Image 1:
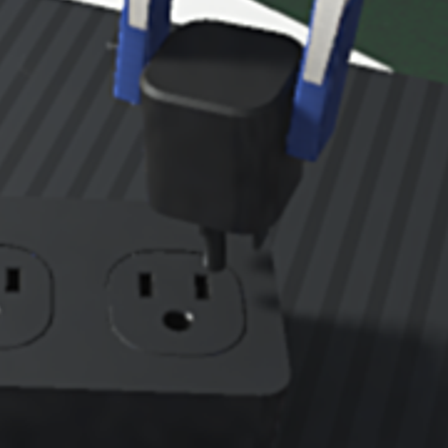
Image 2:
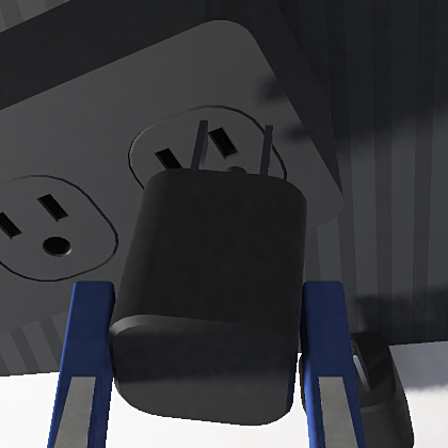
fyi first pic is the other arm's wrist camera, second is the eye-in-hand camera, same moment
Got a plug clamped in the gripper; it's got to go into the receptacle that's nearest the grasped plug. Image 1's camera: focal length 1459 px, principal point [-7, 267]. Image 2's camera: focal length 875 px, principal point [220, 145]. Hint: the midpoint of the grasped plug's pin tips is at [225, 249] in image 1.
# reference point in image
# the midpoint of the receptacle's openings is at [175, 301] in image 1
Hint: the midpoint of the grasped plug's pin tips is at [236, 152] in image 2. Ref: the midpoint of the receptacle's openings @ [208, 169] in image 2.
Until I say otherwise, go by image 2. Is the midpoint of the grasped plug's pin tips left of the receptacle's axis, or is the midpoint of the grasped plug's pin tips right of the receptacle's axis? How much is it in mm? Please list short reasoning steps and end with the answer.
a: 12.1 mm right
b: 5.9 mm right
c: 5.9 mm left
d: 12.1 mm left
Tip at [236, 152], receptacle at [208, 169]
Gap along the axis ≈ 8.4 mm
Pushed straight in, it lands at [235, 125]
Its miss has a component of 27.8 px right
Scale that way ≈ 4.72 px/mm
Offset = 27.8 / 4.72 = 5.9 mm
So: b
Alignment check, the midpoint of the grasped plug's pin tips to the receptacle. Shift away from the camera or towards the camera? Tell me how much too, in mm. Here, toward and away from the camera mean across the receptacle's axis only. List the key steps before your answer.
Image 2: tip at [236, 152], receptacle at [208, 169]
Image 1: tip at [225, 249], receptacle at [175, 301]
Let g be the gap along the axis, d the offset away from image 2's camera, and s the offset to the right in image 2
s ≈ 5.9 mm
In image 2 it looks -3.6 mm out along the axis: 0.67 g + 0.74 d - 0.02 s = -3.6
In image 1 it looks 13.0 mm out along the axis: 0.71 g - 0.67 d - 0.21 s = 13.0
Solving: g = 8.4 mm, d = -12.3 mm
So: away, 12.3 mm
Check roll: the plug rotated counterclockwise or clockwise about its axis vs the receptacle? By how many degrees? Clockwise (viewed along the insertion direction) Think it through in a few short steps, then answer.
Across its tip, its midline runs from [201, 149] to [271, 154]
Matched to the receptacle, that would run from [205, 160] to [268, 143]
So it's rolled about 26° clockwise
So: clockwise, 26°
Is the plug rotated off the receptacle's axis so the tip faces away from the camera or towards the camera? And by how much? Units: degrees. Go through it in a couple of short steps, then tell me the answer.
If it were straight, the plug would be seen about 41° from end-on
It's seen about 44° from end-on
Its back end leans 44 - 41 = 3° away from the camera, so its tip points towards the camera
So: towards, 3°
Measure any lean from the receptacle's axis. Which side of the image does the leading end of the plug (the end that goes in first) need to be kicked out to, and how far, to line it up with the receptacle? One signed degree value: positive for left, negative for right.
7°
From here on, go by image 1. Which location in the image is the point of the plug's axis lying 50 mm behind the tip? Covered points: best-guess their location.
[223, 68]
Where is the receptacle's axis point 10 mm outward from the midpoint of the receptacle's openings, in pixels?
[180, 269]
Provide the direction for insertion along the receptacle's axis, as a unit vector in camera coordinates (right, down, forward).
[-0.02, 0.72, 0.70]
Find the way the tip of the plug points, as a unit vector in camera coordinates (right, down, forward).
[0.12, 0.72, 0.68]
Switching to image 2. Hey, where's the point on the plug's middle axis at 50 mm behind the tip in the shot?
[202, 369]
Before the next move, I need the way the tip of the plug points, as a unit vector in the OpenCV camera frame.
[0.12, -0.69, 0.72]
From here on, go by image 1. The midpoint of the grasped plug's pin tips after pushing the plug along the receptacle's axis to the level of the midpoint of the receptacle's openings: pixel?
[220, 276]
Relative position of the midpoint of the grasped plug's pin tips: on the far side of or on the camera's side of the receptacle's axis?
far side
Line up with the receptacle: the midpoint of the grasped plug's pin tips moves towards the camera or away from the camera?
towards
